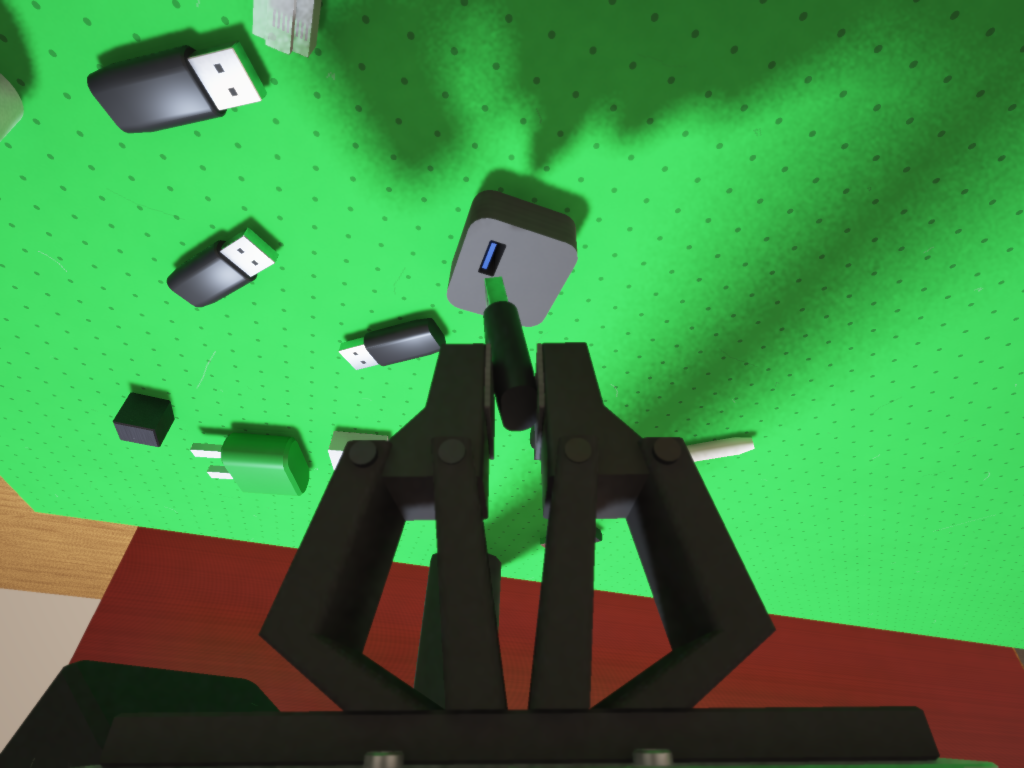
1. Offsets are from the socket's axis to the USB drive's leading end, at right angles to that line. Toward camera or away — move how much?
6.1 mm away from the camera.
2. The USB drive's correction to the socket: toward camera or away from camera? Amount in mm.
Away from camera, 6.1 mm.
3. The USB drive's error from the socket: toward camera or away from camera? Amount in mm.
Toward camera, 6.1 mm.
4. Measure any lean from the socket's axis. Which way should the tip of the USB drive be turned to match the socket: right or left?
Right
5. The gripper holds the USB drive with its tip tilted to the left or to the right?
The tip is tilted to the left.
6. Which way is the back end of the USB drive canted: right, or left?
It's canted right.
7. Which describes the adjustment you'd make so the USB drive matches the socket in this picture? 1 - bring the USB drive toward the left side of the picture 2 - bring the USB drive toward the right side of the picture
1
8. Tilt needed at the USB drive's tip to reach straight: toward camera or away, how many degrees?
Toward, 6.8°
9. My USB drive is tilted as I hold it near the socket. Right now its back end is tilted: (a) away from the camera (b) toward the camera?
b
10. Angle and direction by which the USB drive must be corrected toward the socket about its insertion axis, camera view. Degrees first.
20.4° clockwise
